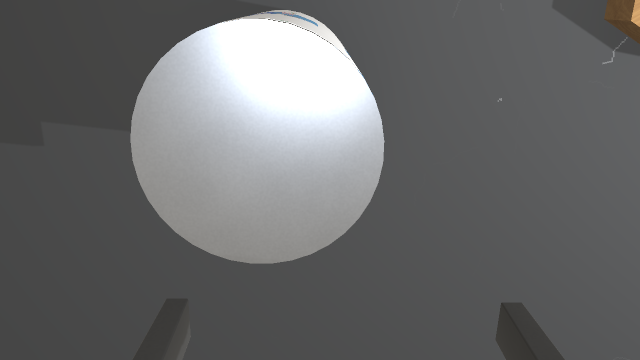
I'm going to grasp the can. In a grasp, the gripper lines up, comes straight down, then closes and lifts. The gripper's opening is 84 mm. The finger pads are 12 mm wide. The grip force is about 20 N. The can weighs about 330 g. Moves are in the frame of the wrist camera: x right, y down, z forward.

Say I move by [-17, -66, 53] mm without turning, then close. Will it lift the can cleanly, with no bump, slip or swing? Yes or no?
Yes
